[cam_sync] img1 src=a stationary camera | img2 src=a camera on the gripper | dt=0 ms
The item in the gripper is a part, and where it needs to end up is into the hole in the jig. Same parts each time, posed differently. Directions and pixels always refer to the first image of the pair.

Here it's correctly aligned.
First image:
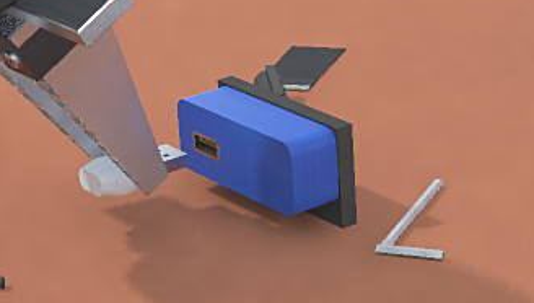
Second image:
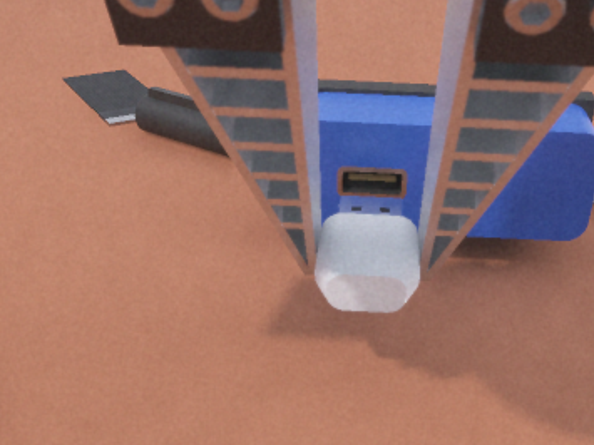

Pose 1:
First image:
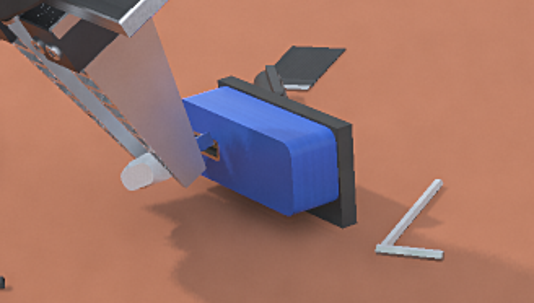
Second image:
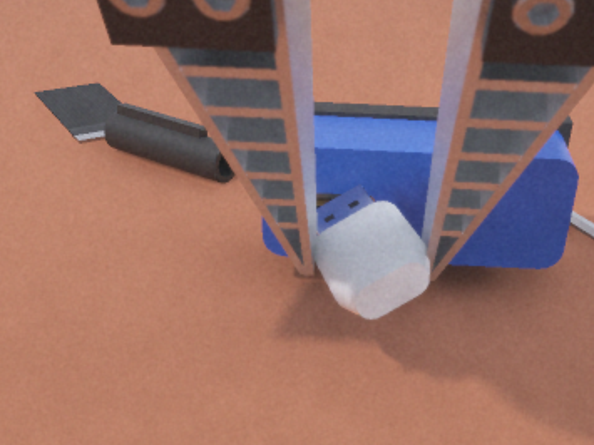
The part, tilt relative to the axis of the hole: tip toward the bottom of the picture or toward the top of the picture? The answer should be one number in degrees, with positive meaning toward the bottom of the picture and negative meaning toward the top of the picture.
-7
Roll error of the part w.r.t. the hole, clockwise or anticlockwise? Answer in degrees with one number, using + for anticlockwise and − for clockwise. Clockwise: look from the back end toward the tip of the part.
+27
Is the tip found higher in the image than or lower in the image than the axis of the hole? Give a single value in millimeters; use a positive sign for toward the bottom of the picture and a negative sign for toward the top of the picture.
-2
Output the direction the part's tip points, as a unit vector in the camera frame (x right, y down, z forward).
[0.58, -0.36, 0.73]

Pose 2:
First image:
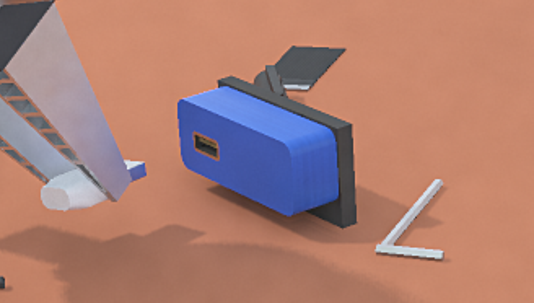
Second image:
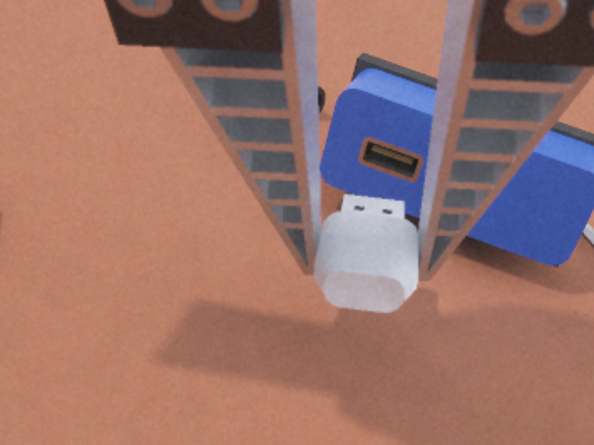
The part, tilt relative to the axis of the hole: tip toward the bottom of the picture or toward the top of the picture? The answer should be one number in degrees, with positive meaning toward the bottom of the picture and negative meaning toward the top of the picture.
-3
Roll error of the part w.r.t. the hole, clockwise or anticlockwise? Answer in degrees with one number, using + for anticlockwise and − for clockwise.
+9
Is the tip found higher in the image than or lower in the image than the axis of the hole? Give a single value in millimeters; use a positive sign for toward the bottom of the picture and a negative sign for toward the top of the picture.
0
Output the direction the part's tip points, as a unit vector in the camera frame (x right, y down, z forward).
[0.70, -0.32, 0.64]
